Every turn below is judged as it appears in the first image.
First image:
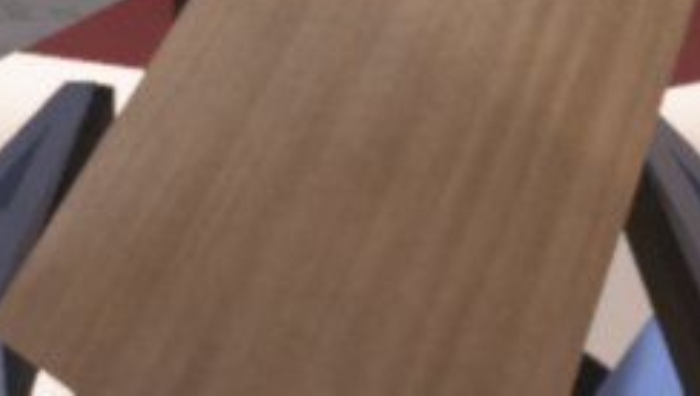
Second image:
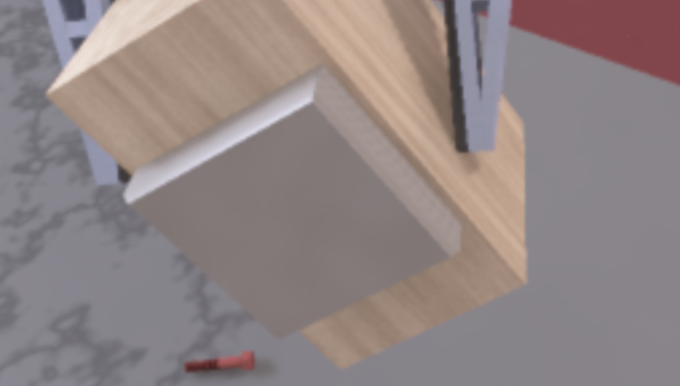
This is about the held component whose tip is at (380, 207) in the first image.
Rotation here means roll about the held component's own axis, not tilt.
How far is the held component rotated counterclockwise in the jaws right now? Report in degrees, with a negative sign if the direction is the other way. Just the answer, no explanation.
-26
